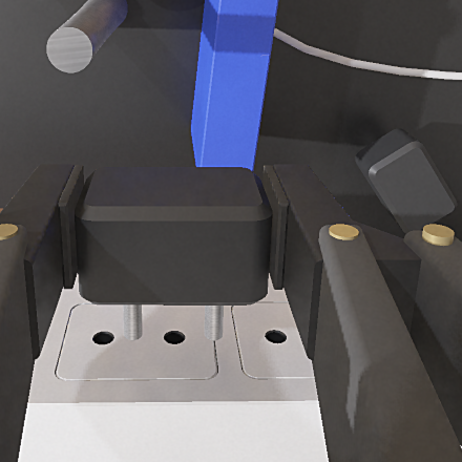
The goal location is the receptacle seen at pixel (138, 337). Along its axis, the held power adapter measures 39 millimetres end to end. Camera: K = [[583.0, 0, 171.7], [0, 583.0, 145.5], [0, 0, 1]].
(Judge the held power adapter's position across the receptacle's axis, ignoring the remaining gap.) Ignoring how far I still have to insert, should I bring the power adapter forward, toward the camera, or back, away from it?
I should bring it back.
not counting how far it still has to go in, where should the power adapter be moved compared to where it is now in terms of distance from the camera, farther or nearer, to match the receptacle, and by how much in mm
farther, 15.2 mm
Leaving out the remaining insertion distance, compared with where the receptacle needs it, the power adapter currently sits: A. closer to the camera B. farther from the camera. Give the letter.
A
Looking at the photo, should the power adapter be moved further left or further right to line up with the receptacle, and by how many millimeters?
Further left, 8.6 mm
